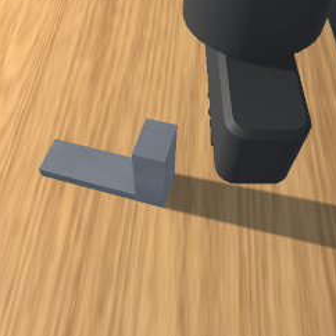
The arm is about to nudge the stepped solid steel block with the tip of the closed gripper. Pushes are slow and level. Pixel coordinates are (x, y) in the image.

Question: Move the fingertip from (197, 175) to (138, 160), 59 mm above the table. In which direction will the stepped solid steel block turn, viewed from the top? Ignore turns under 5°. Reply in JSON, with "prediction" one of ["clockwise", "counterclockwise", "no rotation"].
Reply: {"prediction": "clockwise"}
